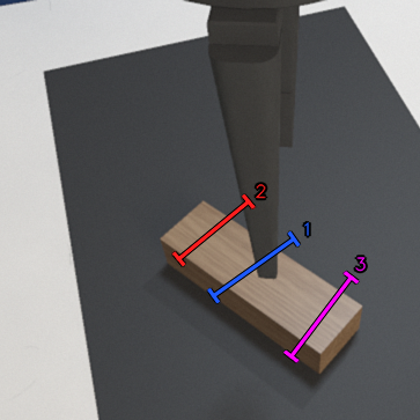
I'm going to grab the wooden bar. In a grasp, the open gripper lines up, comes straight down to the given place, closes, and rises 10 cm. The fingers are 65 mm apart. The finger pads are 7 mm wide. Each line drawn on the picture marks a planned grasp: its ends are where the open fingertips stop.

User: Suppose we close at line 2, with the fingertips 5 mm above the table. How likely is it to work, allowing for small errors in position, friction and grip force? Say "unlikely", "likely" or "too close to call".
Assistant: unlikely
